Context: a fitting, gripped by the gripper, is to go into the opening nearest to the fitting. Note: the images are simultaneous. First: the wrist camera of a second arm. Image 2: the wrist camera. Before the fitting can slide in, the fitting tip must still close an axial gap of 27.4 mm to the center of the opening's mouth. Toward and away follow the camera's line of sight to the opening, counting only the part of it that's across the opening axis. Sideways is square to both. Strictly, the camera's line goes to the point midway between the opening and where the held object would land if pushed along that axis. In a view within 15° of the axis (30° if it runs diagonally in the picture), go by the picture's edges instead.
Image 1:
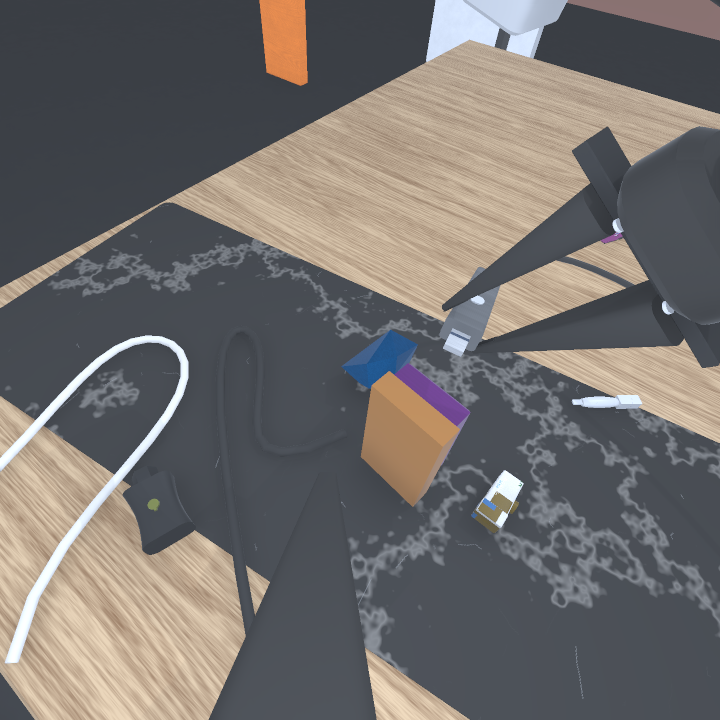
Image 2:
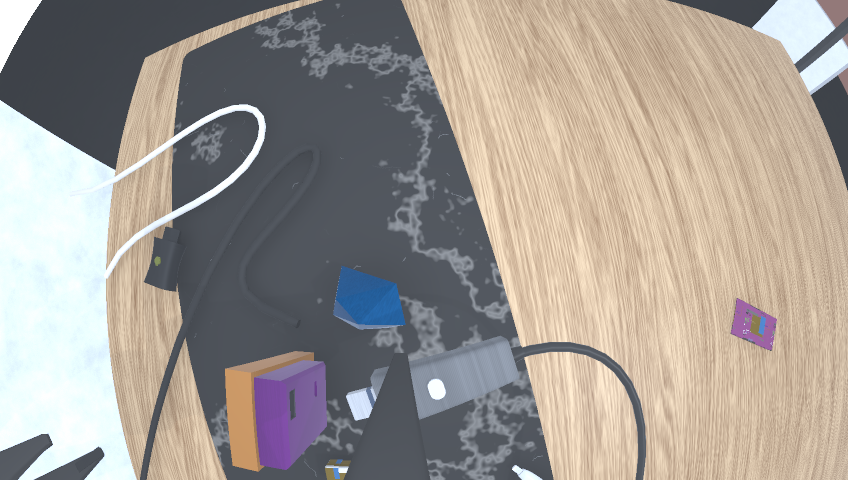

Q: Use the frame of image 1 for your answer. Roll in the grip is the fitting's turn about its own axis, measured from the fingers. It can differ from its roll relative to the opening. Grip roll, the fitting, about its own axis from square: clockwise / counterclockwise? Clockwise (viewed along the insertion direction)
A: Clockwise
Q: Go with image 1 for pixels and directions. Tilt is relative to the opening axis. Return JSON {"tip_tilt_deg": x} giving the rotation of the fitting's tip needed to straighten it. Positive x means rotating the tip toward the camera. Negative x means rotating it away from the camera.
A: {"tip_tilt_deg": -6}
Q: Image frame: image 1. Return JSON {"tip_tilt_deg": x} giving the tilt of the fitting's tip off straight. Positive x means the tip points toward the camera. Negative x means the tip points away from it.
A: {"tip_tilt_deg": 6}
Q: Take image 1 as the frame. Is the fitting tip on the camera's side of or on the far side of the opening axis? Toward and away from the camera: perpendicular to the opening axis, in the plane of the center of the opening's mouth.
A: Camera's side
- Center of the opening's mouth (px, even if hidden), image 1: (424, 383)
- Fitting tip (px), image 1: (452, 350)
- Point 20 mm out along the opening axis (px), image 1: (447, 363)
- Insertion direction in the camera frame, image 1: [-0.71, 0.54, -0.46]
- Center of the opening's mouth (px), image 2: (292, 404)
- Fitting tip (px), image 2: (351, 406)
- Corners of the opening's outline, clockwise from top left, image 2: (289, 392), (294, 389), (295, 416), (291, 419)
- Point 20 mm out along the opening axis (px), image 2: (336, 409)
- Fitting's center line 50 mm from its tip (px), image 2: (467, 372)
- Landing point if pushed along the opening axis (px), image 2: (289, 400)
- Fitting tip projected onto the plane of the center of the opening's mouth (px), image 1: (422, 377)
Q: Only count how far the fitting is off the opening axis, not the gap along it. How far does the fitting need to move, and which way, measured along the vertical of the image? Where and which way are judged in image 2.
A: 1.5 mm toward the bottom
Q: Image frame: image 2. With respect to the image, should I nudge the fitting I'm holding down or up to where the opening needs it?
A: down
